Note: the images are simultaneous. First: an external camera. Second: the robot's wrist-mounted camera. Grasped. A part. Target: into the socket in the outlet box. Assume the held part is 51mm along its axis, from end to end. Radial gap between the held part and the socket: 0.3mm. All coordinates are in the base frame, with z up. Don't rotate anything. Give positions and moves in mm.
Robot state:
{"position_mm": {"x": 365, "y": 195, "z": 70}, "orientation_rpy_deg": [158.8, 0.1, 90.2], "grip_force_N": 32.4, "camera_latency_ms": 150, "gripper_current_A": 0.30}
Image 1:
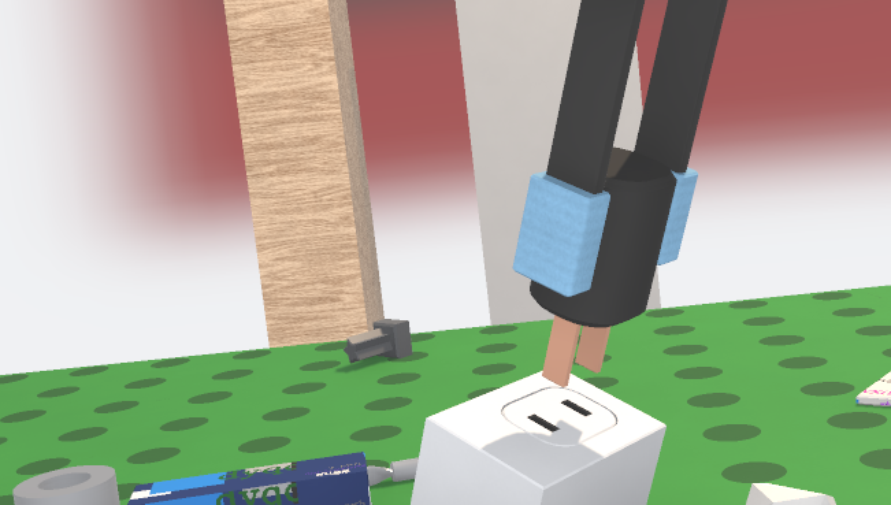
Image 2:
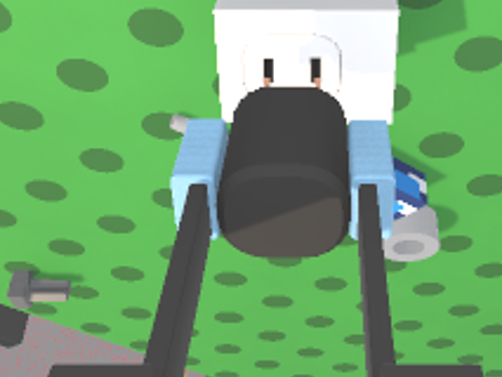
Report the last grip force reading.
32.4 N
